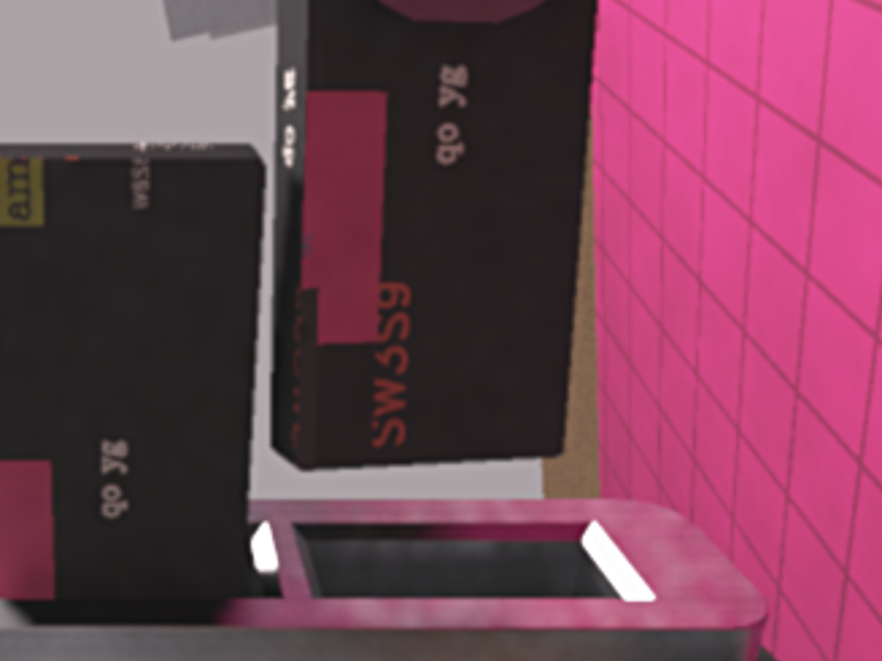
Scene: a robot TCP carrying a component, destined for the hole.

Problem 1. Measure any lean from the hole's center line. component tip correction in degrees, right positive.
-4
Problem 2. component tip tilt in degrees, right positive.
4
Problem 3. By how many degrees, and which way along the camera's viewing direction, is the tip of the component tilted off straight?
11° toward the camera
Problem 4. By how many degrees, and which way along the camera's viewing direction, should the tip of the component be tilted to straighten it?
11° away from the camera
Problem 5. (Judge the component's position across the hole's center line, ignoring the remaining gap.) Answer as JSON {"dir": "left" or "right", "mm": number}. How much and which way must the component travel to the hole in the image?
{"dir": "right", "mm": 5.4}
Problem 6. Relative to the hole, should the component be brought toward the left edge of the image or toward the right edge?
It should be brought toward the right edge.
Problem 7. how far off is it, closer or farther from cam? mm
closer, 4.4 mm
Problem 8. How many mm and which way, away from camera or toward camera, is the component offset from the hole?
4.4 mm toward the camera.
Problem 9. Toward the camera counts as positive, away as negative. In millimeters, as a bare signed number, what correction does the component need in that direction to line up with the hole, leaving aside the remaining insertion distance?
-4.4
